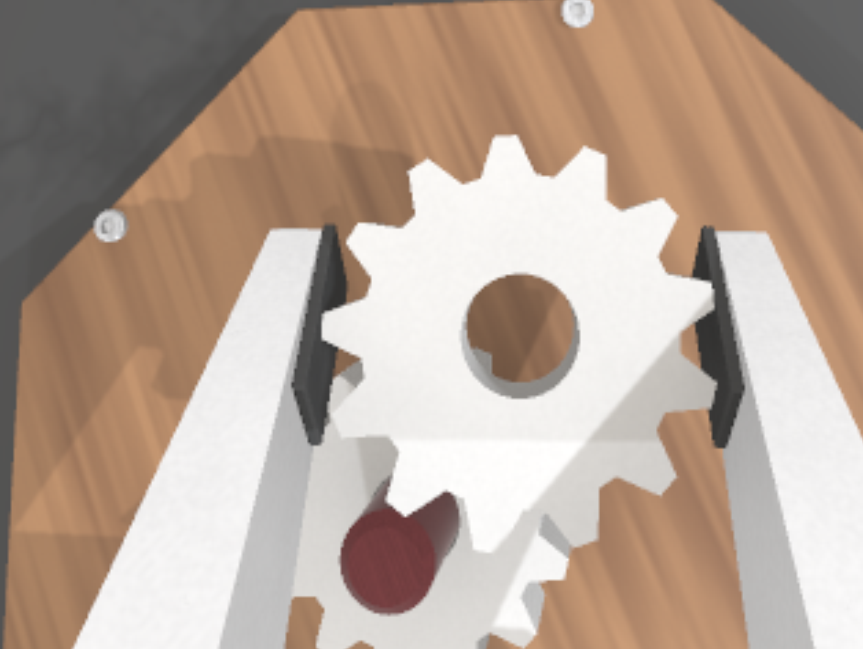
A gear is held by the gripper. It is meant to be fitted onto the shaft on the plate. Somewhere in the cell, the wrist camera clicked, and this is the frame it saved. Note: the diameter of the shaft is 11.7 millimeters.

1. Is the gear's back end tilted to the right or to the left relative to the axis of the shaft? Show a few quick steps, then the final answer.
Leading end at [520, 325]
10 mm back along its center line: [520, 334]
If it were straight, that would be at [508, 342]
The difference has a component of 11.8 px to the right
At about 9.46 px/mm, that's 11.8 / 9.46 = 1.2 mm
Its back end leans asin(1.2 / 10) = 7° that way, so its leading end points to the left
=> Right
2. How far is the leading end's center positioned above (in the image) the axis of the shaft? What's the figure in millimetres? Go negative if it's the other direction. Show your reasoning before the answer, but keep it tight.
Leading end at [520, 325], shaft at [384, 567]
Gap along the axis ≈ 3.2 mm
Pushed straight on, it lands at [523, 320]
Its miss has a component of 252.1 px toward the top of the picture
Scale that way ≈ 8.98 px/mm
Offset = 252.1 / 8.98 = 28.1 mm
=> 28.1
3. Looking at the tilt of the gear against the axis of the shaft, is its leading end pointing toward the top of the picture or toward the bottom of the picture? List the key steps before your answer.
Leading end at [520, 325]
10 mm back along its center line: [520, 334]
If it were straight, that would be at [508, 342]
The difference has a component of 7.9 px toward the top of the picture
At about 9.92 px/mm, that's 7.9 / 9.92 = 0.8 mm
Its back end leans asin(0.8 / 10) = 5° that way, so its leading end points toward the bottom of the picture
=> Down
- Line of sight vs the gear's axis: 5 degrees
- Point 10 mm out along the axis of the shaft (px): [359, 607]
